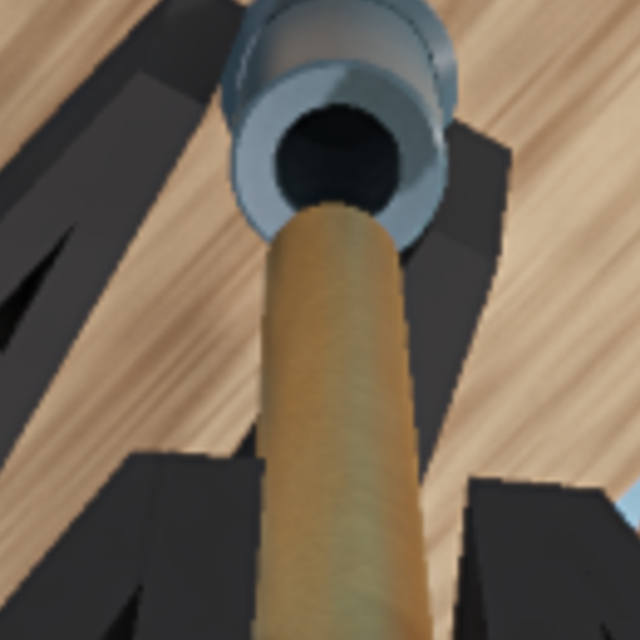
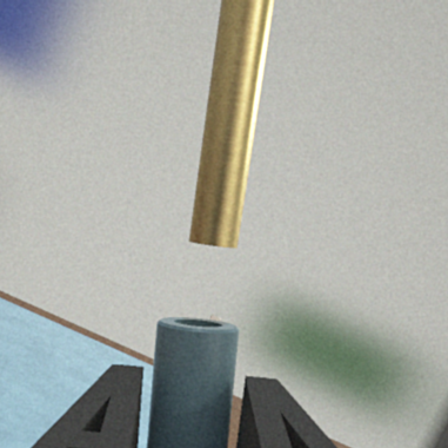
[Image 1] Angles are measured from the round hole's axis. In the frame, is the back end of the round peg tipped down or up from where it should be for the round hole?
down
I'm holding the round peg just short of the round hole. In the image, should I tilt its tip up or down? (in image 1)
Down
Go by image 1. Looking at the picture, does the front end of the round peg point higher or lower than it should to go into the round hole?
higher
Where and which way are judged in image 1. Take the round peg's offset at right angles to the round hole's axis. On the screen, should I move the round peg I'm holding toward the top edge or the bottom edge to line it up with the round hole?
top
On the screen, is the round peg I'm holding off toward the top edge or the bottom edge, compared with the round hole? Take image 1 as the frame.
bottom
